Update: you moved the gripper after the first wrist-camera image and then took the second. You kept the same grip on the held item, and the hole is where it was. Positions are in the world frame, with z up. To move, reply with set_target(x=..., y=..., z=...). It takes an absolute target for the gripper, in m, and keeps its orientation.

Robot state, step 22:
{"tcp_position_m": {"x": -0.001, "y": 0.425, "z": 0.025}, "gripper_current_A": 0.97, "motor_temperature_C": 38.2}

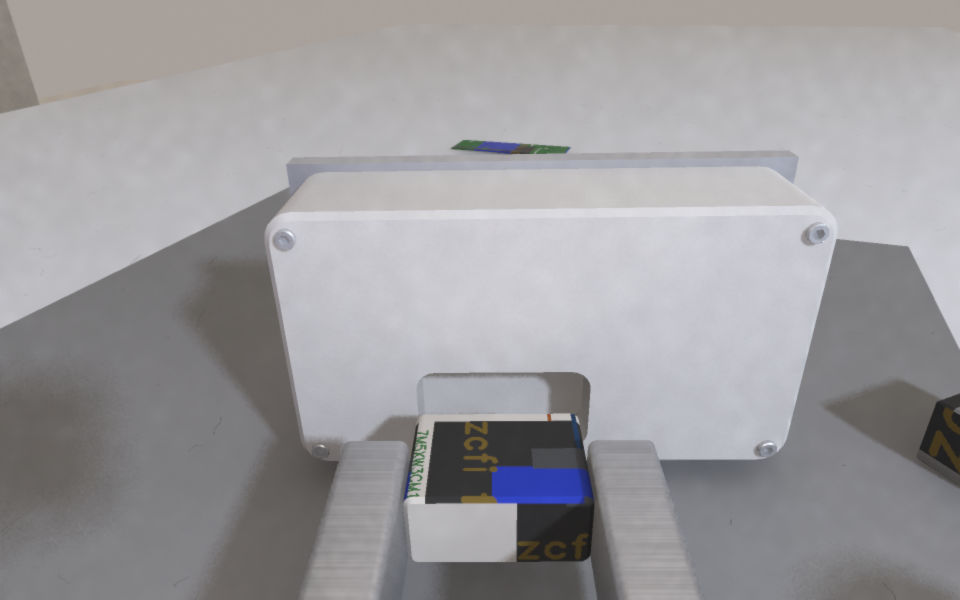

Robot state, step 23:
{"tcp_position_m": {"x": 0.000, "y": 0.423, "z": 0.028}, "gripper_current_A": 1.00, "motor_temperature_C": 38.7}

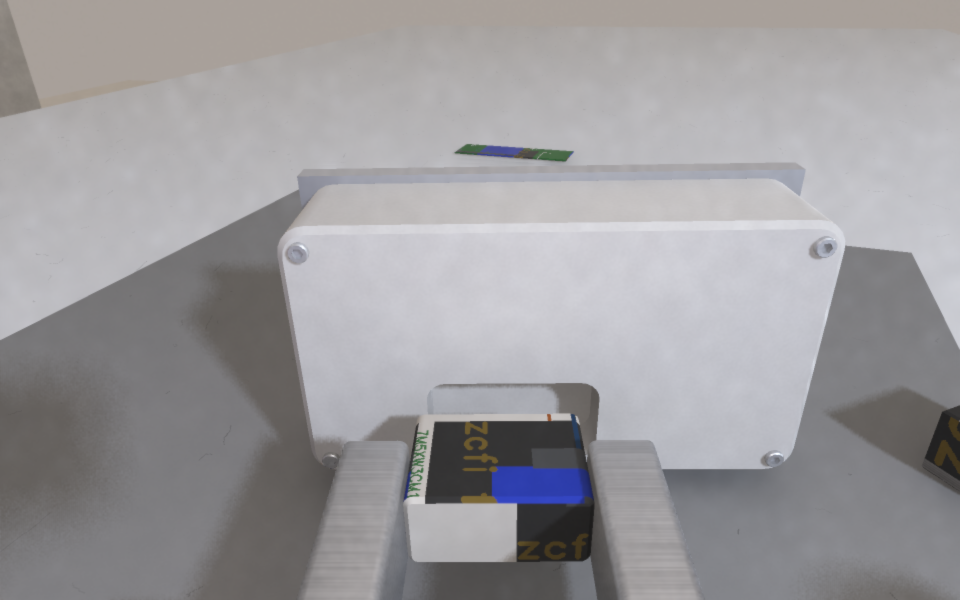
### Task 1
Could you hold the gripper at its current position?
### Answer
set_target(x=0.000, y=0.423, z=0.028)

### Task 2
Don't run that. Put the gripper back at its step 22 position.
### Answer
set_target(x=-0.001, y=0.425, z=0.025)
